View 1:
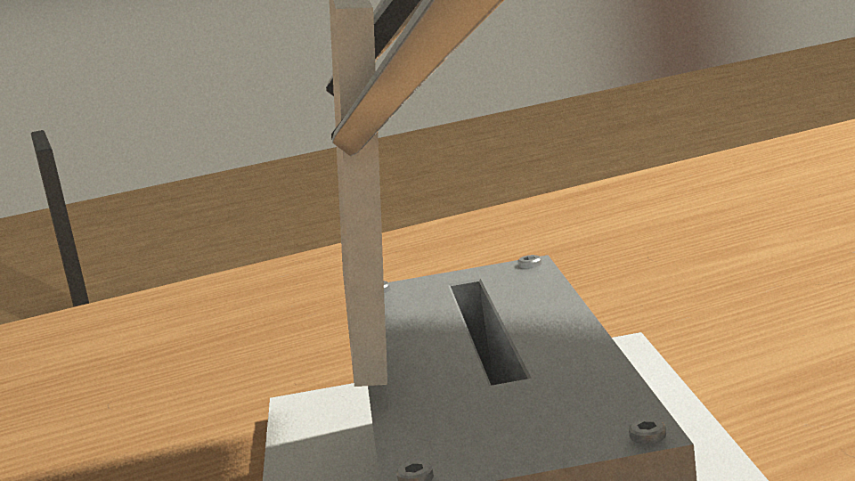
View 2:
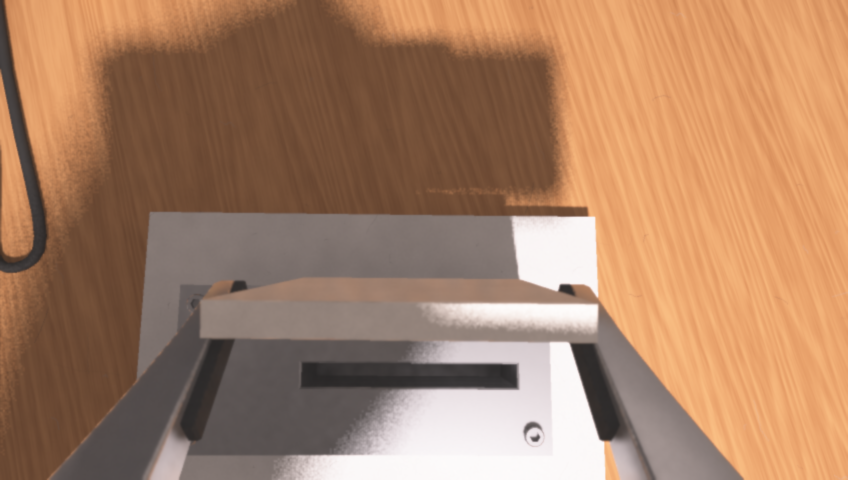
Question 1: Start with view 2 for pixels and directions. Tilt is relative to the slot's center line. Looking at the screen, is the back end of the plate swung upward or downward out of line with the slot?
downward
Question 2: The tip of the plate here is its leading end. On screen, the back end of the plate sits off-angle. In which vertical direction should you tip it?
Up
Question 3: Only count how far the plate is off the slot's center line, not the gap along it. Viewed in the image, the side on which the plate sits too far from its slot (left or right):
Right
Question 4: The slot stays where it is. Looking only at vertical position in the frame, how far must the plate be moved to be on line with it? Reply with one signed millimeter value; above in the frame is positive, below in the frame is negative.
-24.7 mm
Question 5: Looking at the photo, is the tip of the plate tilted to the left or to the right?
To the right.
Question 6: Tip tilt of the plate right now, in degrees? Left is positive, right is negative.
-3°
